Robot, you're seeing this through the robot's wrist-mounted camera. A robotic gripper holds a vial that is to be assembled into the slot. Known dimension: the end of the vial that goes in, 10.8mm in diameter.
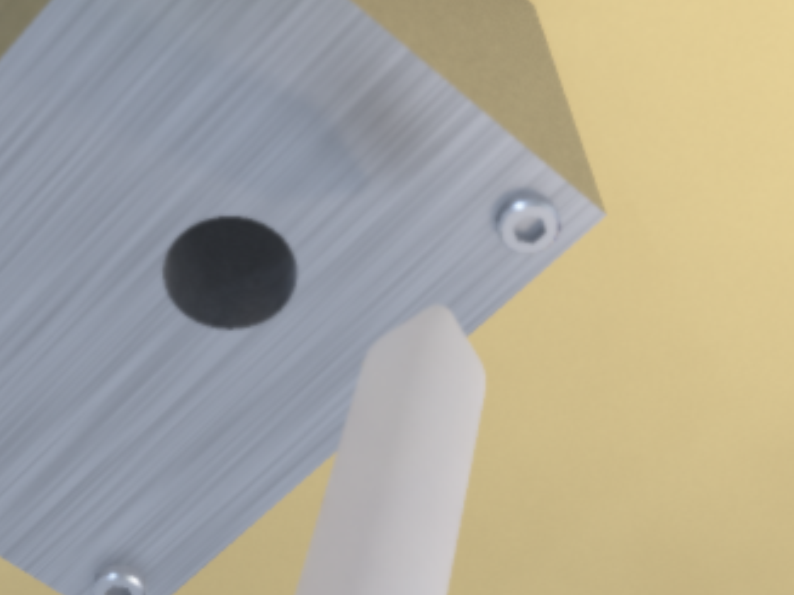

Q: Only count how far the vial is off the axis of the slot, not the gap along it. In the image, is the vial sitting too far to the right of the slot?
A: Yes

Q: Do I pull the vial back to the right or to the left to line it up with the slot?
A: left

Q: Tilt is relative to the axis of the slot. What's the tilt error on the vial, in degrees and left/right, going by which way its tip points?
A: 13° right

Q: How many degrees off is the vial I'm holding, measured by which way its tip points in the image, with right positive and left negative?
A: 13°

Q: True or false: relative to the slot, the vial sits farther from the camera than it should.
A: False

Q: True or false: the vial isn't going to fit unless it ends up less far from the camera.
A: False
